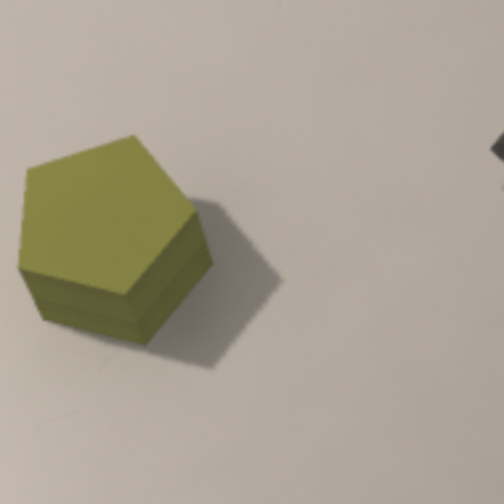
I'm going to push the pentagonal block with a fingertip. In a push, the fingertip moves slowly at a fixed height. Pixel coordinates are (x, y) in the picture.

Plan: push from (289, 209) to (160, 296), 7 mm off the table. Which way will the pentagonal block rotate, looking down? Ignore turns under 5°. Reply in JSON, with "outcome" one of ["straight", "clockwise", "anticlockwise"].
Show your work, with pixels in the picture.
In the picture, it goes mostly left.
The center of mass is at (110, 241). Projected to the push's height, it's at (117, 257).
The push's line passes below the center of mass.
Pushing left, below the center of mass, turns it clockwise.
Answer: {"outcome": "clockwise"}
